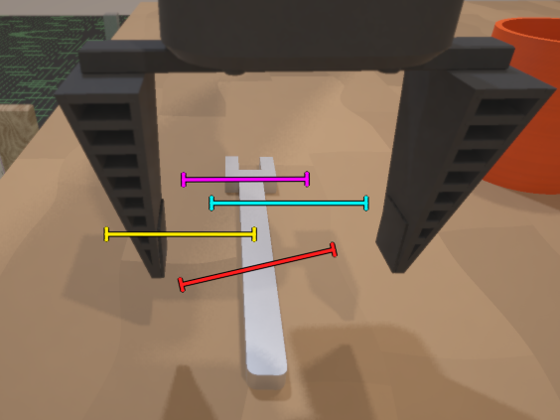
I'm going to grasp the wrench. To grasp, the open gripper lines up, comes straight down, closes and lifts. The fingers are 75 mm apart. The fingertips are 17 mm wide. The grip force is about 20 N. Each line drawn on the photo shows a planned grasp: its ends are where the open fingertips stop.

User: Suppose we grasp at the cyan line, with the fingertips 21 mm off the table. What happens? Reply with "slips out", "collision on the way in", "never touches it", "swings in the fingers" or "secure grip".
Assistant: never touches it
